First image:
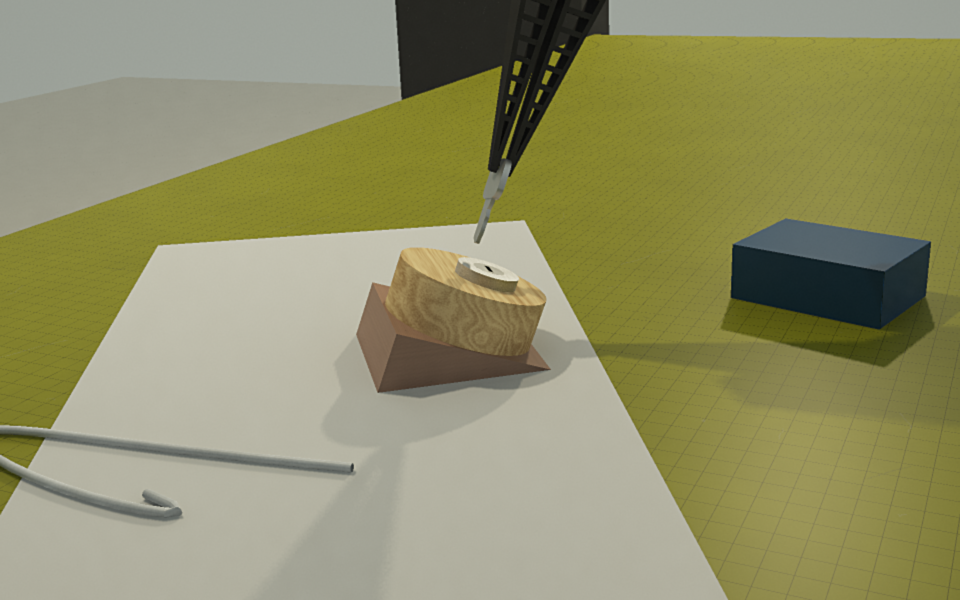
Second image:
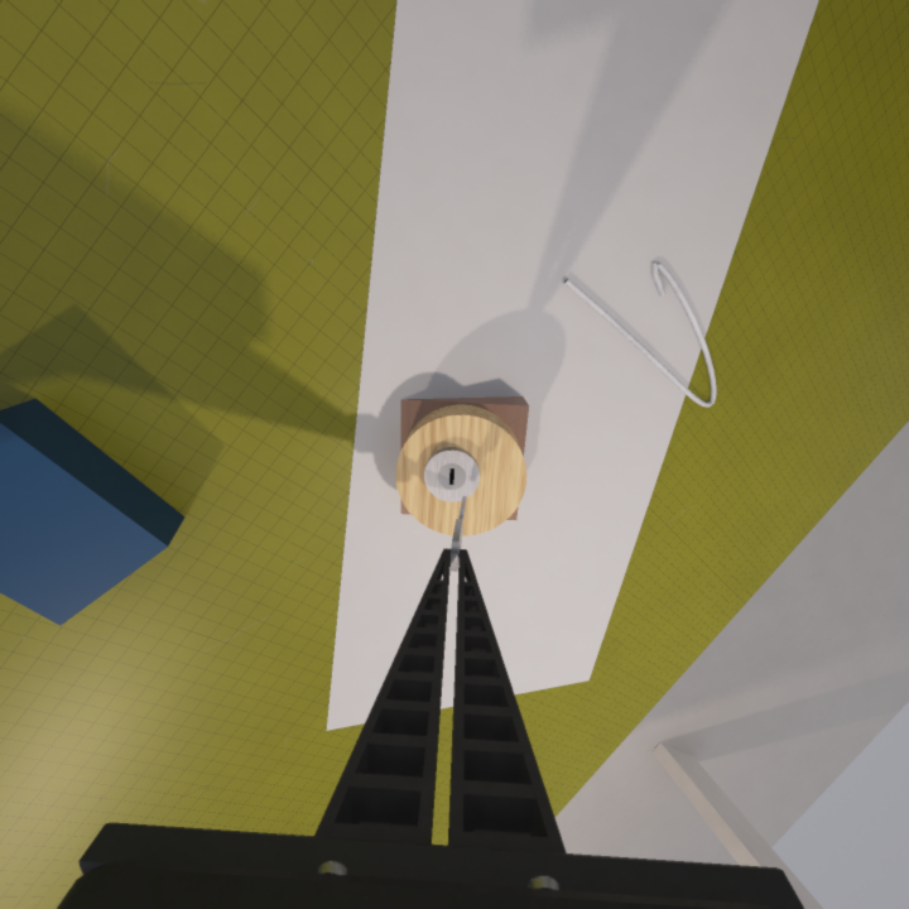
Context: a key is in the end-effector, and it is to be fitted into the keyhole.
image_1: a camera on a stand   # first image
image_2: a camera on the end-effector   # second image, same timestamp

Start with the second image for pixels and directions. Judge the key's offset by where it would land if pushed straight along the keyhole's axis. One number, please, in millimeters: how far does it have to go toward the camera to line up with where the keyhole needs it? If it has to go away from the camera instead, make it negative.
+7.4 mm
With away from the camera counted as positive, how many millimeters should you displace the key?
-7.4 mm
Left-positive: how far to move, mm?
6.9 mm
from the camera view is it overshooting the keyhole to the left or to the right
to the right
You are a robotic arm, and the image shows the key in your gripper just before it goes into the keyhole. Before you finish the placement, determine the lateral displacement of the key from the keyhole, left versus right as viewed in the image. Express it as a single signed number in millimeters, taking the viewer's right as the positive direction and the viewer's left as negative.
+6.9 mm
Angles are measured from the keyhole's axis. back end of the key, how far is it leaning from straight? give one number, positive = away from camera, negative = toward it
+17°
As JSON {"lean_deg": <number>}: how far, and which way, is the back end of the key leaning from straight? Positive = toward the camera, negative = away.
{"lean_deg": -17}
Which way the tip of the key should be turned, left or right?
It should be turned to the left.
